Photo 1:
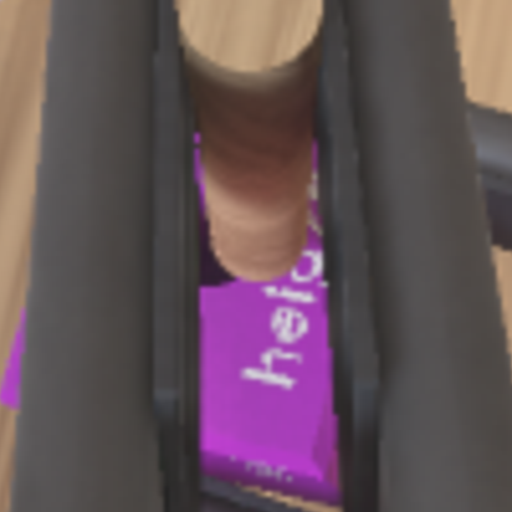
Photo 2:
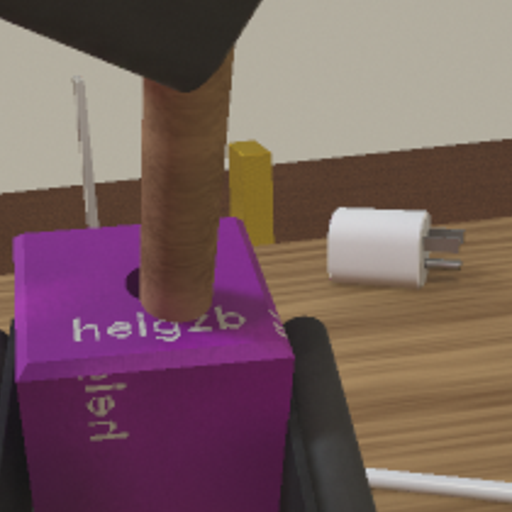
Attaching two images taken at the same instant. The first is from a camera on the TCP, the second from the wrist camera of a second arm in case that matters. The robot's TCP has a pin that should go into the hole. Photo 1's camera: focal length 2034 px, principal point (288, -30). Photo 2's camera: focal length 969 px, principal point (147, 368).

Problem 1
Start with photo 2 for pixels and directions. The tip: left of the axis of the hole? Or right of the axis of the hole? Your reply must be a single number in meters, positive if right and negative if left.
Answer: 0.0016

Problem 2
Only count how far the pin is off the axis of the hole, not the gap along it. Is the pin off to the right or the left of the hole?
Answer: It's off to the right.

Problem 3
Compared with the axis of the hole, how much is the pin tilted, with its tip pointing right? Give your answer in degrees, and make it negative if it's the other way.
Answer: -2

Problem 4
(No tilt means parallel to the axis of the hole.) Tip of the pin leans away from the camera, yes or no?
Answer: Yes

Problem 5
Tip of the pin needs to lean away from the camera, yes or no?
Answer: No

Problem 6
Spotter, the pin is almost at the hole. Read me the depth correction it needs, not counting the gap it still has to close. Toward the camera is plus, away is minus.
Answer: -3.8 mm
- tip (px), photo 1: (259, 234)
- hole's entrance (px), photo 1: (210, 238)
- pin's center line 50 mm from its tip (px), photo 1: (251, 45)
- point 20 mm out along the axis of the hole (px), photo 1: (156, 173)
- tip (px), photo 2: (176, 296)
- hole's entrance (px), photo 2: (161, 282)
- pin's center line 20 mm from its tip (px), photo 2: (184, 135)
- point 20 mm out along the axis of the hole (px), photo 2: (158, 108)
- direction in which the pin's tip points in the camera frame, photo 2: [-0.01, 0.67, 0.74]
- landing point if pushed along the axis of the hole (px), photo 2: (176, 302)
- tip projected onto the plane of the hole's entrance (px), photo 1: (261, 236)
